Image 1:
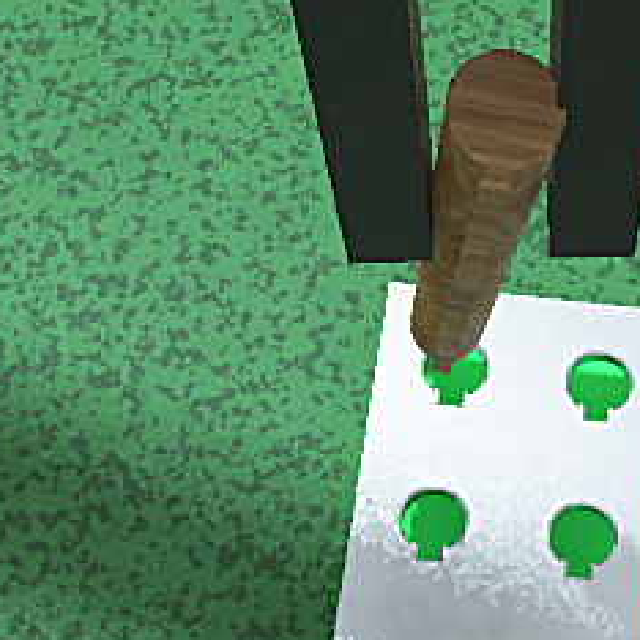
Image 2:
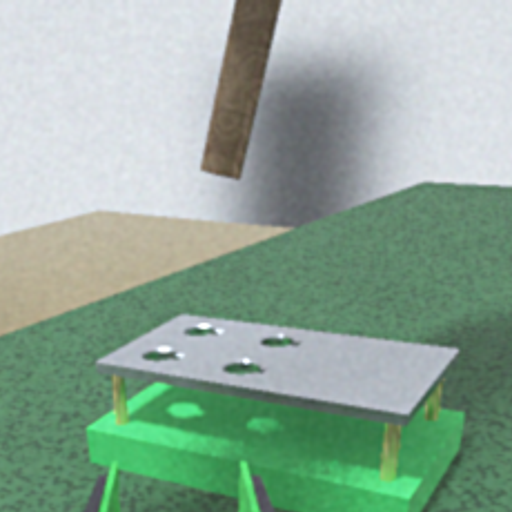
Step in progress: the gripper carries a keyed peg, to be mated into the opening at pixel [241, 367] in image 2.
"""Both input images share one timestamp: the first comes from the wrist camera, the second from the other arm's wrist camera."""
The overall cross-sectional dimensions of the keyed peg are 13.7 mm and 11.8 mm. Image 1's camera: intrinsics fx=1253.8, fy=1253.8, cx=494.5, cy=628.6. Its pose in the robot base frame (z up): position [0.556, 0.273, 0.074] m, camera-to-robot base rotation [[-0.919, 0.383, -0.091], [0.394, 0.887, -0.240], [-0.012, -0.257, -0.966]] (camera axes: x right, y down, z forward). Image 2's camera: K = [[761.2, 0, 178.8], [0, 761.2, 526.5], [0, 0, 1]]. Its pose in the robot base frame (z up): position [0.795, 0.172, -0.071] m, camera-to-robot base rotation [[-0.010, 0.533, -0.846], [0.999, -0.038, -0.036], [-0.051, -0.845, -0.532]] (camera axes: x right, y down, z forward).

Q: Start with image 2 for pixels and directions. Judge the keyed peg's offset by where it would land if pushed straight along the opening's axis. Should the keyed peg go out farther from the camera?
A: No

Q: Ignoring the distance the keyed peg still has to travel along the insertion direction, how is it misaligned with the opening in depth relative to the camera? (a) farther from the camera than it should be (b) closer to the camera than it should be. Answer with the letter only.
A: a
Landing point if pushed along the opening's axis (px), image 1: (461, 473)
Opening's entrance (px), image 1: (433, 518)
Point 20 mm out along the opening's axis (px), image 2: (241, 311)
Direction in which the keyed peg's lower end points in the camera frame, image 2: [-0.21, 0.84, 0.50]
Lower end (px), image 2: (217, 173)
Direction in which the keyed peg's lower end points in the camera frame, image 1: [-0.11, 0.03, 0.99]
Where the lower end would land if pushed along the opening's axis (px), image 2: (221, 359)
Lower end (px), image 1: (446, 325)
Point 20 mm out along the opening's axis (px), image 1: (427, 482)
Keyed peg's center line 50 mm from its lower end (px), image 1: (477, 213)

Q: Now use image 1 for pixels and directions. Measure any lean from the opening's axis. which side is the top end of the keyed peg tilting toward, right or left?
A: right

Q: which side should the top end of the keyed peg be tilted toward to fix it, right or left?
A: left
